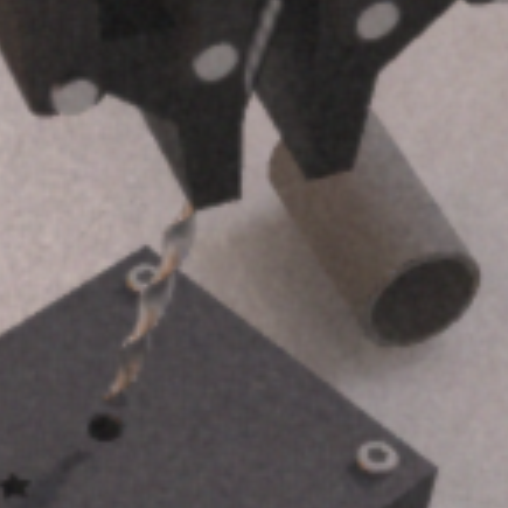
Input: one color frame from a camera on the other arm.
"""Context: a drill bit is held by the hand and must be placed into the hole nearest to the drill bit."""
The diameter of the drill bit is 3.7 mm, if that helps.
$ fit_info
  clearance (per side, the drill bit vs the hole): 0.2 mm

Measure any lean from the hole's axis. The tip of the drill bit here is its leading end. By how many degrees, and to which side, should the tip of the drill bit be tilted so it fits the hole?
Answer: 12° to the right

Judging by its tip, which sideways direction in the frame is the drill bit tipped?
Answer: Left

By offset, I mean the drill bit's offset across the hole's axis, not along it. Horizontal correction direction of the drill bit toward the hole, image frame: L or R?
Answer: L

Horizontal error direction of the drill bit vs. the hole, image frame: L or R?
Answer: R

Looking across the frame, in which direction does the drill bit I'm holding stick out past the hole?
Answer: To the right.

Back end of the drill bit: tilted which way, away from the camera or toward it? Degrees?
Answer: Away from the camera, 6°
